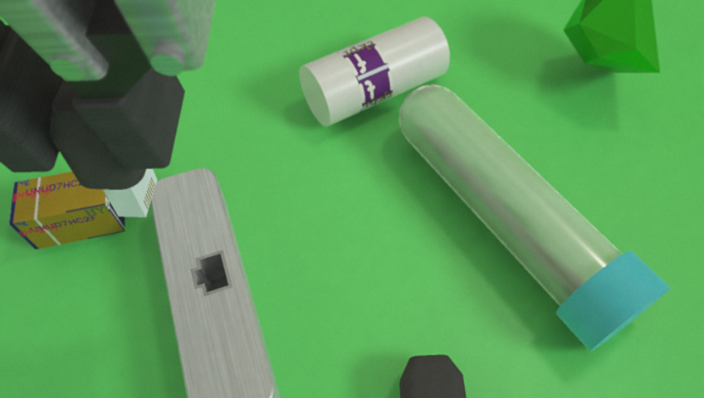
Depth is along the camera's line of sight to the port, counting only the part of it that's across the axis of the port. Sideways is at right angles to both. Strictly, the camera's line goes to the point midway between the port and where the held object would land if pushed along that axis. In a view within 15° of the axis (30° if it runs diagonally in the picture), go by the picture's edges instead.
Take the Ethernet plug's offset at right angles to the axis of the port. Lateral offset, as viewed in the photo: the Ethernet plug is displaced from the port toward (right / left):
Left
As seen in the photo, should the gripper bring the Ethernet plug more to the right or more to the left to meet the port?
It should bring it more to the right.
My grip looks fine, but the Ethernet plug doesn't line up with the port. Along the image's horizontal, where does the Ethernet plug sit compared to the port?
To the left of it.
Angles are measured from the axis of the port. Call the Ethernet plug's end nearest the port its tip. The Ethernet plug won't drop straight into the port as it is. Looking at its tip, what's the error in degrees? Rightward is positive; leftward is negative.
-2.7°
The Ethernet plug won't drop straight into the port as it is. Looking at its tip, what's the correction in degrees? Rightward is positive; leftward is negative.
+2.7°
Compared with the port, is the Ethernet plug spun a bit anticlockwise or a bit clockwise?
clockwise
